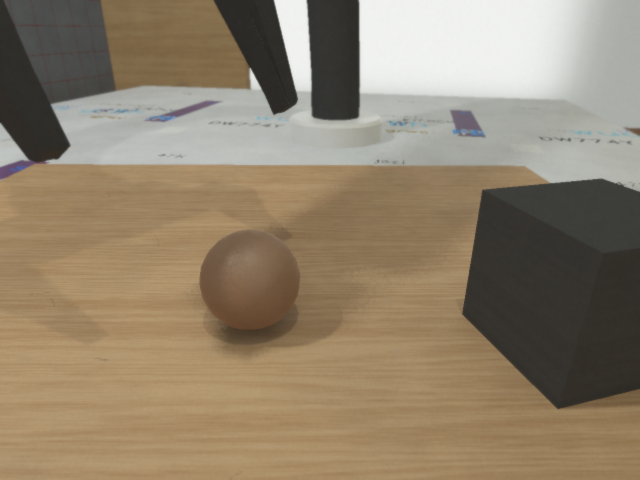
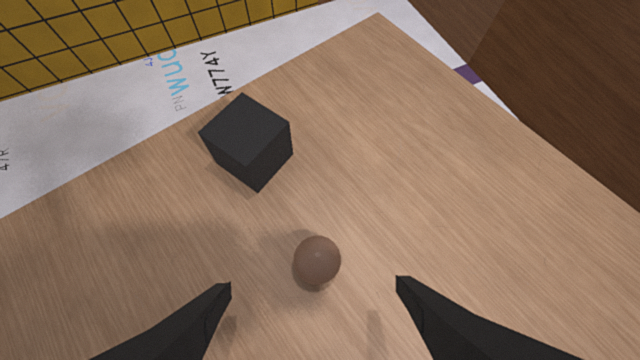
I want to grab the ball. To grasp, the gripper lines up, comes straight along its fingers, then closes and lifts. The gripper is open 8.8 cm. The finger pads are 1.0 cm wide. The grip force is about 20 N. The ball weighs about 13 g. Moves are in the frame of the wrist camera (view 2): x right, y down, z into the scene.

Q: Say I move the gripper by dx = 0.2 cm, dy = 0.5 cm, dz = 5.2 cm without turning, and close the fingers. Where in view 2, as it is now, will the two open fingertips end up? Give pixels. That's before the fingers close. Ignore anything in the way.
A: [255, 269] and [379, 264]

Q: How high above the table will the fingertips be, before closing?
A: 1.7 cm

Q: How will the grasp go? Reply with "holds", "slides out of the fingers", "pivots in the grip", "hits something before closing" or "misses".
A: holds
